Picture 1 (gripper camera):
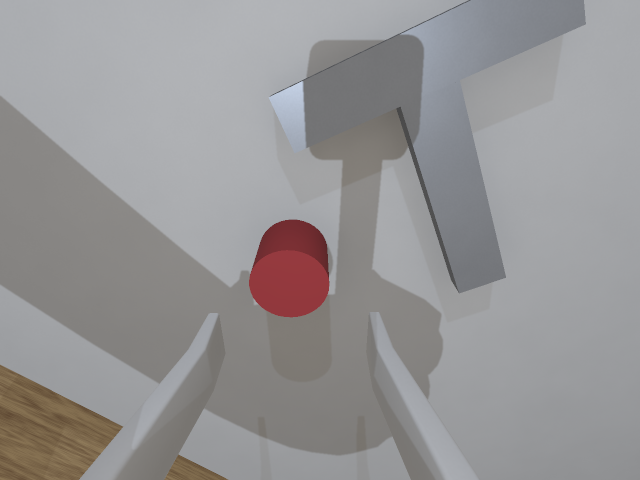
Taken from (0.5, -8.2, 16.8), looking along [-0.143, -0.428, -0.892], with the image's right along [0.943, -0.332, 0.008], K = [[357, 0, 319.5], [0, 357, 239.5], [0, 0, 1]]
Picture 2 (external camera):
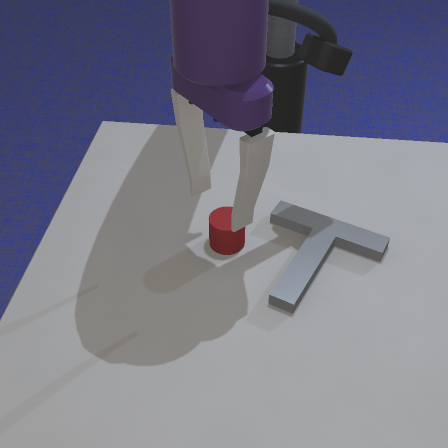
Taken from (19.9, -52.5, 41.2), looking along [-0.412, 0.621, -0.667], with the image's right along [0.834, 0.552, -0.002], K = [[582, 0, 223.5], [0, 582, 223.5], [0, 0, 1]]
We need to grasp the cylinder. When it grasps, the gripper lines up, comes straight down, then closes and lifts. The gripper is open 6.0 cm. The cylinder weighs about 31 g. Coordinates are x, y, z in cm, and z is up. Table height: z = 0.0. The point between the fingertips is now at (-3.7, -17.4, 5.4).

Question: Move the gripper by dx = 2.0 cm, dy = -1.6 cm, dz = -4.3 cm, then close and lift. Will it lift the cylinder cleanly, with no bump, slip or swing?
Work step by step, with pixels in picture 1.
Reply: Open fingertips: (289, 290) and (401, 289)
Their height above the table: 1.0 cm
Way in: a finger hits the cylinder at (284, 300).
Answer: No.

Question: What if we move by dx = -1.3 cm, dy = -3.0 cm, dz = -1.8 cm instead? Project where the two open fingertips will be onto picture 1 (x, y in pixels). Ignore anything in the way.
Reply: (234, 361) and (354, 360)

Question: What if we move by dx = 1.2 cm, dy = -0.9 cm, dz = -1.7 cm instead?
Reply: (263, 315) and (392, 314)

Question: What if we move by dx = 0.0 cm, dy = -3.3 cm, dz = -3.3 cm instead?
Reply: (264, 337) and (376, 336)
